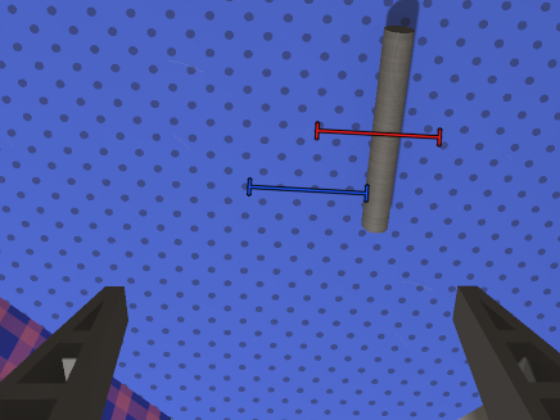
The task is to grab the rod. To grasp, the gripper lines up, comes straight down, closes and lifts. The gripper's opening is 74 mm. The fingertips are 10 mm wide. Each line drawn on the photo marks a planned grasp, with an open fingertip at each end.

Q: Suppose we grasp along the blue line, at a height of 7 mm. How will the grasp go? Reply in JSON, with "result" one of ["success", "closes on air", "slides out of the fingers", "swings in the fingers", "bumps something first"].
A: {"result": "bumps something first"}
